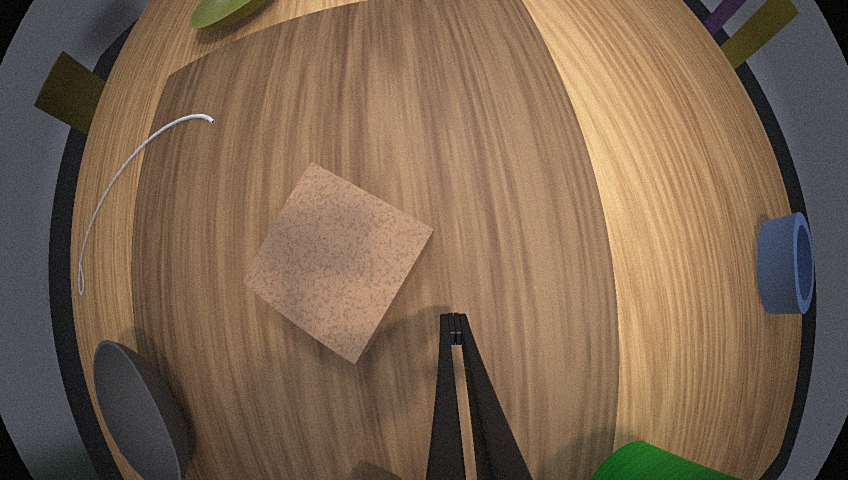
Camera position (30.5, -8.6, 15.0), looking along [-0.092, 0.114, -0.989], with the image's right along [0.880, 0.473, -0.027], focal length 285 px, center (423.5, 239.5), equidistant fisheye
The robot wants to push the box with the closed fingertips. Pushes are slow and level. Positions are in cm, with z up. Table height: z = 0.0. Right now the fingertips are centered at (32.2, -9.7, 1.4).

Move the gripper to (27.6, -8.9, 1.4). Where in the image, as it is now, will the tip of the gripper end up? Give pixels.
(375, 258)

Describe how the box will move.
It slides, and turns counterclockwise by about 10° (seen from above).

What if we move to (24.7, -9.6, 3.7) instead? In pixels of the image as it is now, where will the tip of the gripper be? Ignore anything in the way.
(301, 235)

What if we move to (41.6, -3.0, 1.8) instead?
(648, 277)

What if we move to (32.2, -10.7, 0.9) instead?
(441, 335)

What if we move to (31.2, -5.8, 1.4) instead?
(471, 236)
